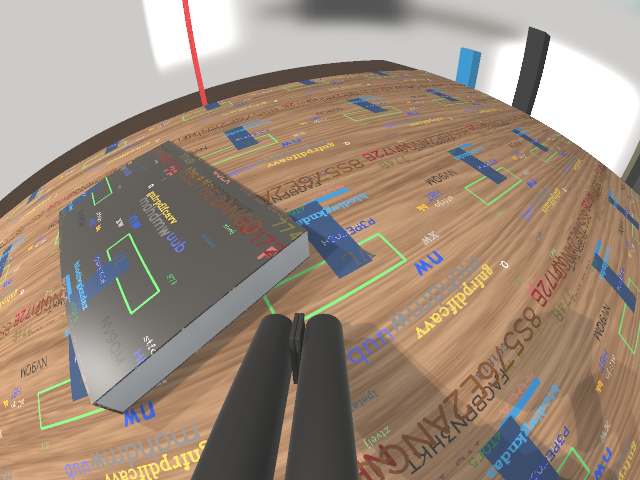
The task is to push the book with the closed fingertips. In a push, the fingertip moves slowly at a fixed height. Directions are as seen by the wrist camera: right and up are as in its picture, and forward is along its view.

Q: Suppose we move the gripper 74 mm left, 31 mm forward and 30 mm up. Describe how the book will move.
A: It slides along with almost no turn.

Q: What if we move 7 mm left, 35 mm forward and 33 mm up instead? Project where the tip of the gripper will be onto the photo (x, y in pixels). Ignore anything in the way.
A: [290, 244]
